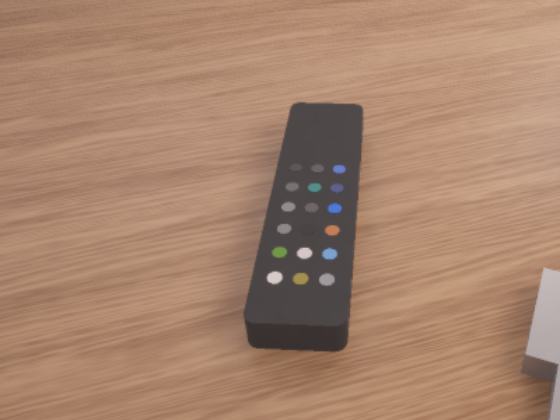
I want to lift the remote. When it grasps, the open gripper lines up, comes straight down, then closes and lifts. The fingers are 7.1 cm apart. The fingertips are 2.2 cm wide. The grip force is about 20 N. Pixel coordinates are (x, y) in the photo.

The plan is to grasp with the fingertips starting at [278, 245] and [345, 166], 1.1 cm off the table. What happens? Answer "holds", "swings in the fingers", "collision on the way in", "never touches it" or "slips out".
collision on the way in
